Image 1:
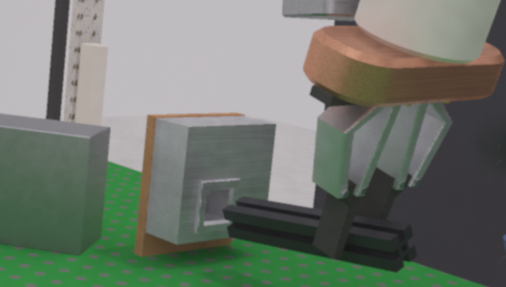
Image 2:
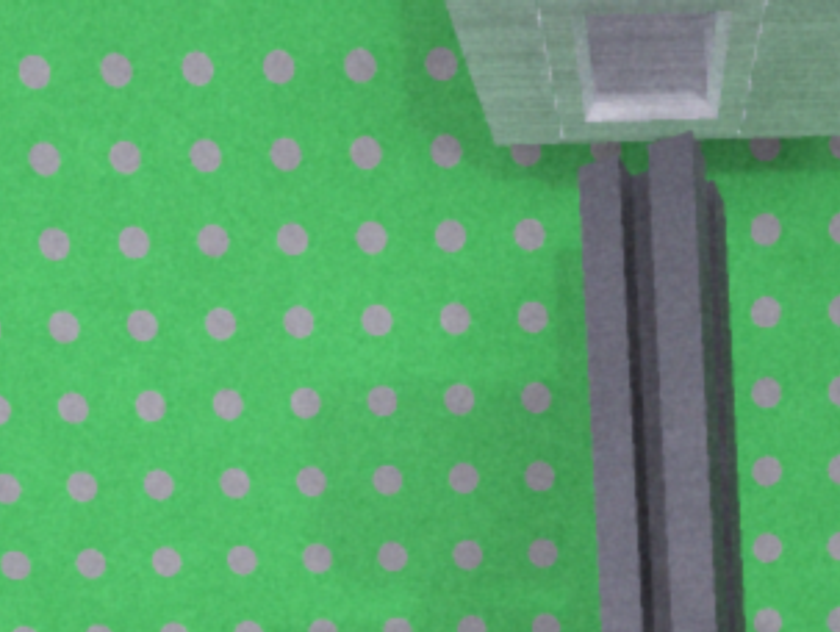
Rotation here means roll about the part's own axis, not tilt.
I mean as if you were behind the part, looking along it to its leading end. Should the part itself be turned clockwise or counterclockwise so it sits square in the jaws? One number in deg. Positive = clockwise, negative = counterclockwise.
19

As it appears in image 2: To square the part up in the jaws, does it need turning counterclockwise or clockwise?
Clockwise

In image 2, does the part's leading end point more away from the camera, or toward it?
Away

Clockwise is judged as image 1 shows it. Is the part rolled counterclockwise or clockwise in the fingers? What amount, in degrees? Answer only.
Counterclockwise, 19°
